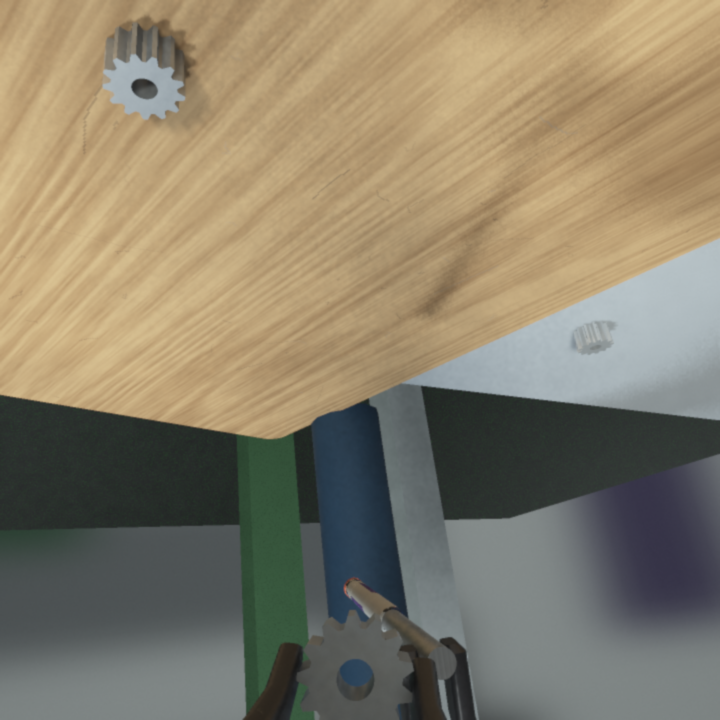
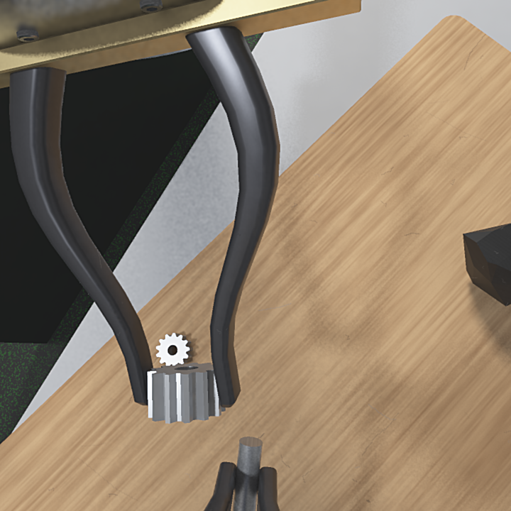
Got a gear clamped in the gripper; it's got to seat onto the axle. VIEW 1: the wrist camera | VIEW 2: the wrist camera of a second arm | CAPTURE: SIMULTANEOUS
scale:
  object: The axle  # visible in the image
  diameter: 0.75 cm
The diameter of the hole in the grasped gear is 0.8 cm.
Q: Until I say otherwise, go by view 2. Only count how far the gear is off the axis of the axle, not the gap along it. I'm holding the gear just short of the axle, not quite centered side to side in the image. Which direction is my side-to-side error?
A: Leftward.
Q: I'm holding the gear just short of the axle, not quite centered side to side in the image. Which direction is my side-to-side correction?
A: Rightward.
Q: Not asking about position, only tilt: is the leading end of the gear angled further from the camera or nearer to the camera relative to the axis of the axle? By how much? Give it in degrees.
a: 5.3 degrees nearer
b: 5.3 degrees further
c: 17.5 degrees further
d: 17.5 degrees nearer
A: a
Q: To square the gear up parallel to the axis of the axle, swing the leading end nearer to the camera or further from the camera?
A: Further
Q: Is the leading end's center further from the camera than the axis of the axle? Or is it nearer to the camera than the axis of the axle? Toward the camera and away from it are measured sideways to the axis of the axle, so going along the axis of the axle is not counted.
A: Further
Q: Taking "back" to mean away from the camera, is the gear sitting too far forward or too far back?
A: too far back
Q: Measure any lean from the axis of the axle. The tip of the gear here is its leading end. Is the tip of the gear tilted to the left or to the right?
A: The tip is tilted to the right.
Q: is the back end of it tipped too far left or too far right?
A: left
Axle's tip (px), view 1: (441, 663)
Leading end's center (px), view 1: (356, 667)
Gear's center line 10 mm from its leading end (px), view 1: (355, 675)
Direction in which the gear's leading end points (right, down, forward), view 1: [0.01, 0.31, 0.95]
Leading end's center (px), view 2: (187, 412)
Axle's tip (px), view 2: (251, 441)
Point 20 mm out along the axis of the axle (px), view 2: (257, 378)
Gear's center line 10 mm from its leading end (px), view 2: (186, 381)
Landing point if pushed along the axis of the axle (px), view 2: (185, 428)
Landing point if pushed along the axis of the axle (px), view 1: (353, 662)
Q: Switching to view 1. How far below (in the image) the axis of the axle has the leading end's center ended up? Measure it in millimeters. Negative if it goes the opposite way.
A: -1
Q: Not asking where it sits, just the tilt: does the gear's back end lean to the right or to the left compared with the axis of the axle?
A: Left
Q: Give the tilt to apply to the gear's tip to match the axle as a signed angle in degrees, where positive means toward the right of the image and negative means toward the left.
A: -9.1°
